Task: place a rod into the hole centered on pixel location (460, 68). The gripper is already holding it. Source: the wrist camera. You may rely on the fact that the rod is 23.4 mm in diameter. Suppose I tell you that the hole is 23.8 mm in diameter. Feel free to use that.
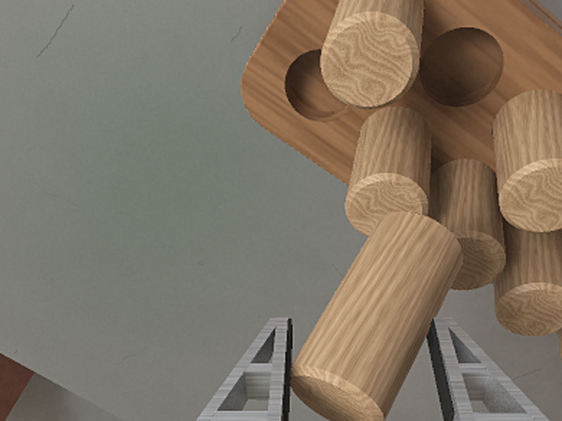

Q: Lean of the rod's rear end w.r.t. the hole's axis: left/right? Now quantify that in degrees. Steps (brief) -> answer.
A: Leading end at (419, 242)
30 mm back along its center line: (369, 334)
If it were straight, that would be at (414, 327)
The difference has a component of 46.7 px left
At about 4.52 px/mm, that's 46.7 / 4.52 = 10.3 mm
Its rear end leans asin(10.3 / 30) = 20° that way, so its leading end points right
=> 20° left
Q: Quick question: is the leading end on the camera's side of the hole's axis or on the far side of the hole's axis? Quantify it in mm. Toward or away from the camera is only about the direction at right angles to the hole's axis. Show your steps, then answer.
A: Leading end at (419, 242), hole at (460, 68)
Gap along the axis ≈ 59.3 mm
Pushed straight in, it lands at (426, 125)
Its miss has a component of 54.3 px away from the camera
Scale that way ≈ 3.11 px/mm
Offset = 54.3 / 3.11 = 17.5 mm
=> 17.5 mm to the far side
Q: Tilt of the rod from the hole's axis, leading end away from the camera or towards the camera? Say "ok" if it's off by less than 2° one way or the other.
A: Towards
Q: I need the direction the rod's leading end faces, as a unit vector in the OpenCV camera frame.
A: [0.49, -0.76, 0.42]
